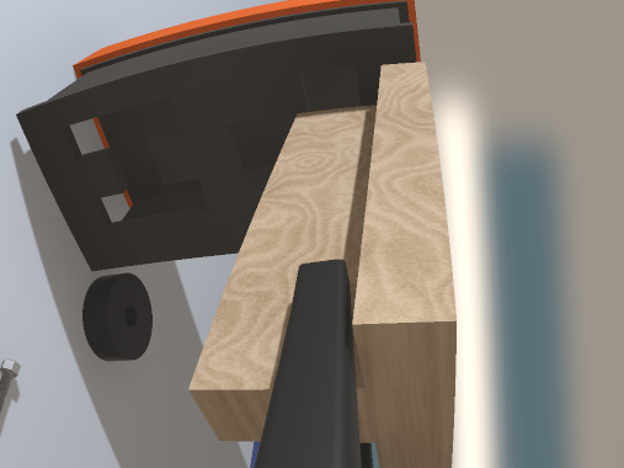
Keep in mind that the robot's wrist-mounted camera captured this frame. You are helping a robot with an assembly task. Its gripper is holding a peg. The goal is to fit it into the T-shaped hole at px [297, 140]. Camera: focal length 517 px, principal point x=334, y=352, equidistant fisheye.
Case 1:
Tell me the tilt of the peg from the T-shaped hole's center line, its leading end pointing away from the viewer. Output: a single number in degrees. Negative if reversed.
-2.0
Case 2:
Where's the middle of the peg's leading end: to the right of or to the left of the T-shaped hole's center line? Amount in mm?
right, 18.9 mm
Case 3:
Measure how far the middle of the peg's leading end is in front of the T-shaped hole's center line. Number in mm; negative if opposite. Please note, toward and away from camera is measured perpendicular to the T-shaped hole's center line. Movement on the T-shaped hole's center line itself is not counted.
+11.3
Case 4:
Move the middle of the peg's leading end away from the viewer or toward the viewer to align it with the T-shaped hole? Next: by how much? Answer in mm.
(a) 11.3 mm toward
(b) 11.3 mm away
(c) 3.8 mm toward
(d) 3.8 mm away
b
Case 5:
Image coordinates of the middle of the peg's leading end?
x=365, y=127
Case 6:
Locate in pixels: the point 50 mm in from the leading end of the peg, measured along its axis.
x=351, y=220
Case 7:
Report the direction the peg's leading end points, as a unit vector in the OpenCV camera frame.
[0.11, -0.75, 0.66]
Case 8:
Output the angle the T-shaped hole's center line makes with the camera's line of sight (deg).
25.2°
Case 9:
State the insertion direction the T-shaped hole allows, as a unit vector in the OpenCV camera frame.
[0.09, -0.73, 0.68]
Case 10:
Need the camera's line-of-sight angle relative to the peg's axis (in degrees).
23.9°
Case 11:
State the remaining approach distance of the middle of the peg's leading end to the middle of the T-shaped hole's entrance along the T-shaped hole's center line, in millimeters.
3.4 mm
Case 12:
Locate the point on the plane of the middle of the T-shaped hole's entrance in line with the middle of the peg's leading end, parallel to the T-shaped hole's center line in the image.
x=365, y=123
